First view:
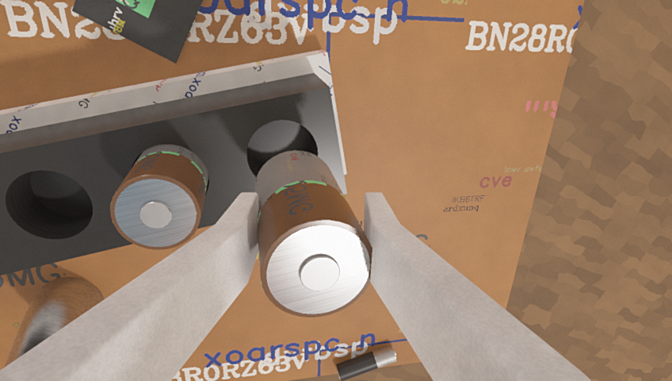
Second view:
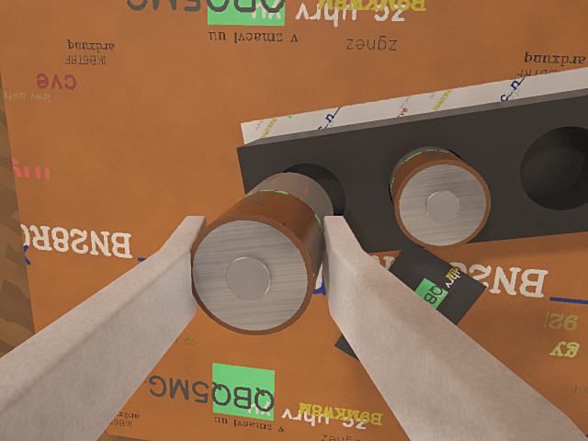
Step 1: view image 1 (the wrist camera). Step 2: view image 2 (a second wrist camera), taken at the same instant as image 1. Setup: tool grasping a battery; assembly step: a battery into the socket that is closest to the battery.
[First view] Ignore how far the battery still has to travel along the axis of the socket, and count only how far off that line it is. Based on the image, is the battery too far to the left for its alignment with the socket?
No
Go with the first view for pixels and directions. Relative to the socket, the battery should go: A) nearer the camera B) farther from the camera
A
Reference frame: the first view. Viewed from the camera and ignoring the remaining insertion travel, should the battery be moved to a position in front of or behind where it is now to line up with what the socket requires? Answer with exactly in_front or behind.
in_front
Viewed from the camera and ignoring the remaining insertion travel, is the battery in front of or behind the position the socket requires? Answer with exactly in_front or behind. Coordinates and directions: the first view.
behind
